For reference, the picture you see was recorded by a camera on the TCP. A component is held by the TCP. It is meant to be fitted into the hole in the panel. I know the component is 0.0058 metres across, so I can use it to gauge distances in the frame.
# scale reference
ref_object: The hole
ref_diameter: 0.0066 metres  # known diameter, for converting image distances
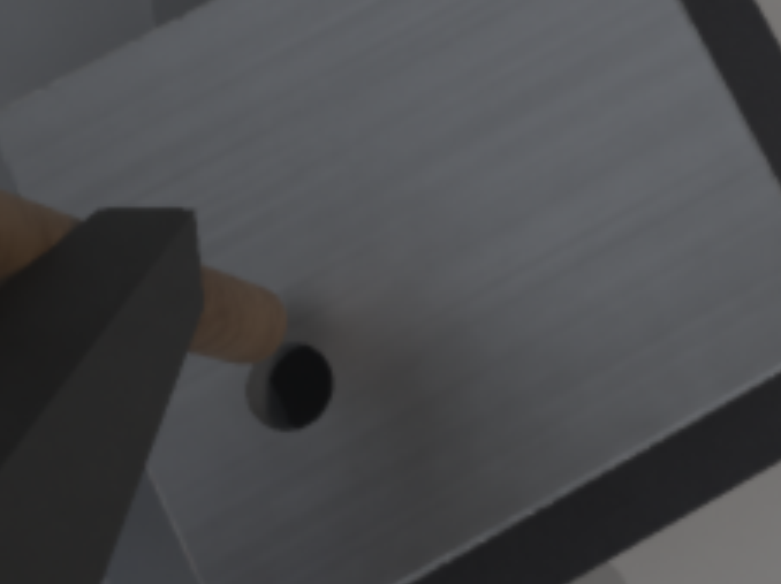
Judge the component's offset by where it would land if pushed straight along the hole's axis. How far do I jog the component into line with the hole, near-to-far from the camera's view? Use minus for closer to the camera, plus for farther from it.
-1.9 mm
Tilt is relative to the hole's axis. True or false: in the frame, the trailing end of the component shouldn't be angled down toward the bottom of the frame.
False
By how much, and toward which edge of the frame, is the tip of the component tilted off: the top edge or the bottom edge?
3° toward the bottom edge
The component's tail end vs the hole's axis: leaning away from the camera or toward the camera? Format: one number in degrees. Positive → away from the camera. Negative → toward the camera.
1
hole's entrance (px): (289, 386)
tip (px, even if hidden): (249, 325)
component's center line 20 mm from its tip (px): (157, 297)
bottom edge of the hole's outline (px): (284, 431)
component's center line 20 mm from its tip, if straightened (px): (161, 316)
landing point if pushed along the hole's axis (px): (271, 327)
